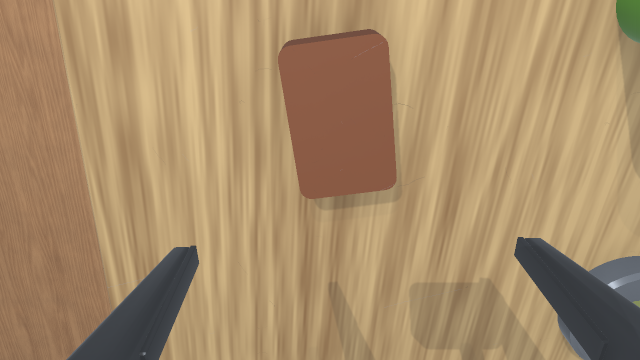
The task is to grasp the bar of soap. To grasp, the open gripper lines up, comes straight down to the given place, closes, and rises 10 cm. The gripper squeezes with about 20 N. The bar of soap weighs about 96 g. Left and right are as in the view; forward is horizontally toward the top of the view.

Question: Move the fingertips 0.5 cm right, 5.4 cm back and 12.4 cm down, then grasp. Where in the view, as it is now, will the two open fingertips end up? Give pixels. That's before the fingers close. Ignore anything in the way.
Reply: [267, 210] and [418, 206]

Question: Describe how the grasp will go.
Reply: The fingers miss it, and close on air.

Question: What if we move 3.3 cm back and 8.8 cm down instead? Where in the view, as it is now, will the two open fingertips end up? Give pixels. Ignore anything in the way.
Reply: [249, 209] and [428, 204]

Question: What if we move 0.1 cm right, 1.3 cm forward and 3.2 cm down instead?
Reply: [218, 171] and [484, 164]
